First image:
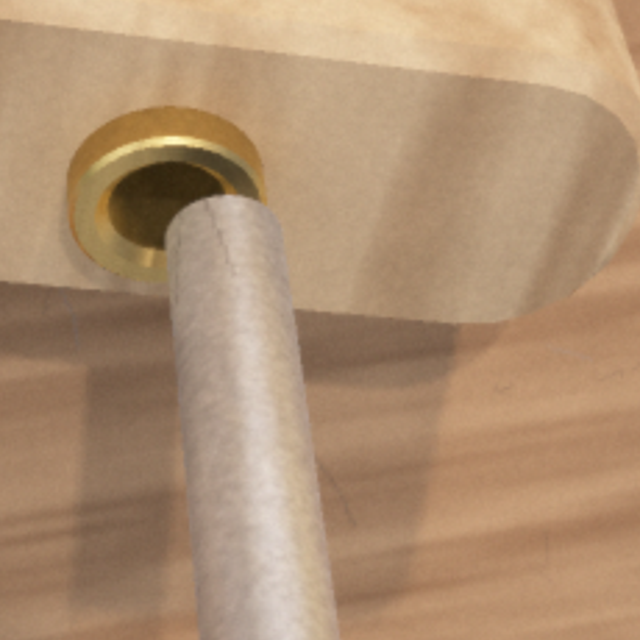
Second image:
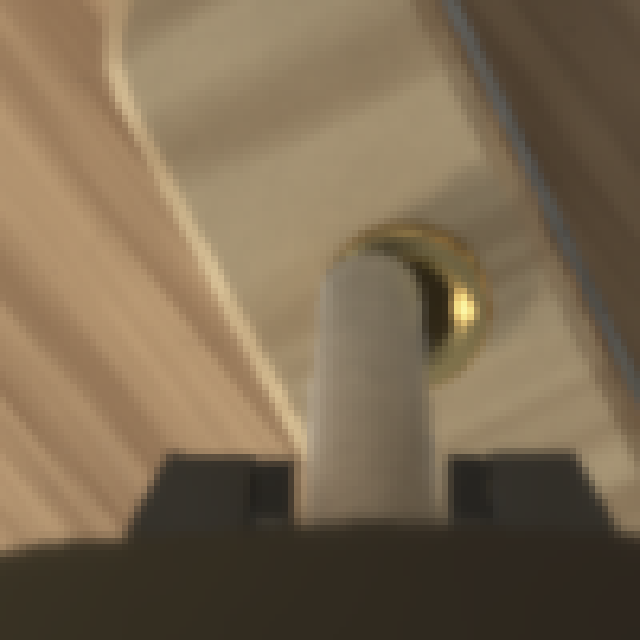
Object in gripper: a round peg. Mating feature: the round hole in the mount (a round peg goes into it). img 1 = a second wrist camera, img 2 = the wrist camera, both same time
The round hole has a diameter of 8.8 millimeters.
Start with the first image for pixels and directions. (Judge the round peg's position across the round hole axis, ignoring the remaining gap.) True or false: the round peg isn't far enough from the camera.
True
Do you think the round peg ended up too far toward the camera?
Yes
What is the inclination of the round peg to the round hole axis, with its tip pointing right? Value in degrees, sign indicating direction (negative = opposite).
0
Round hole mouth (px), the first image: [168, 215]
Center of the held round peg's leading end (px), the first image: [223, 238]
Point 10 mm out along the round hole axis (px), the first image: [177, 314]
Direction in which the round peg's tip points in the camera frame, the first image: [-0.10, -0.67, 0.74]
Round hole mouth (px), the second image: [406, 314]
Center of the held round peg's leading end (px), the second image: [369, 301]
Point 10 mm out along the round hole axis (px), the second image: [409, 350]
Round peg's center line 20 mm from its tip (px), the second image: [370, 380]
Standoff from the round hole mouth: 3.8 mm
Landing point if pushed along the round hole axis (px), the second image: [369, 288]
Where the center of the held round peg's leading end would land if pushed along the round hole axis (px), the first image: [219, 202]
